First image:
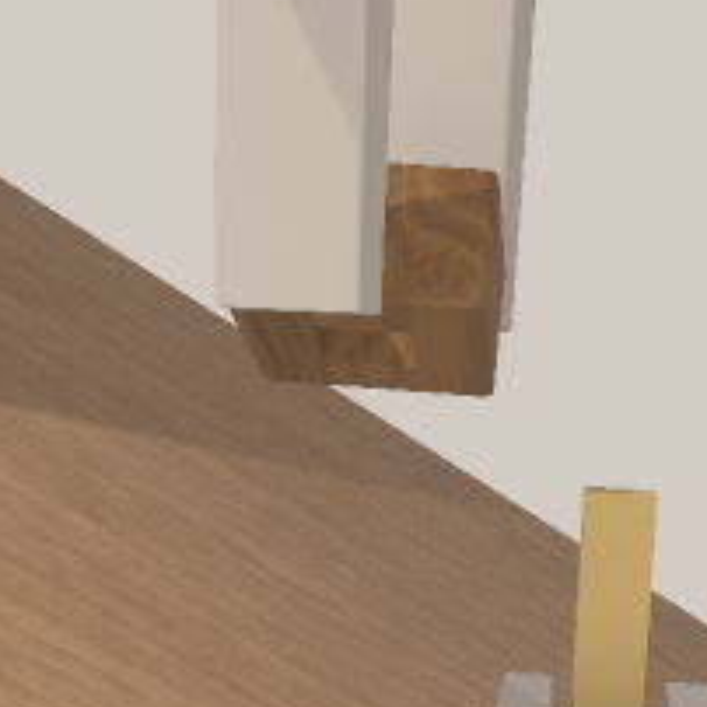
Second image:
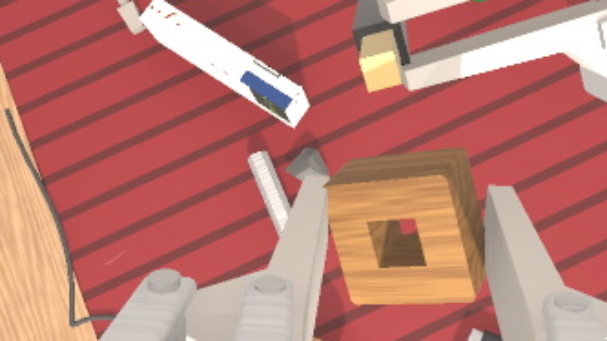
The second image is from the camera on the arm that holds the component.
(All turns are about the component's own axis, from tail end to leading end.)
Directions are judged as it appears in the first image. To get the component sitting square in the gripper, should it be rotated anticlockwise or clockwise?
anticlockwise
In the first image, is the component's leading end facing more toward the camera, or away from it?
toward
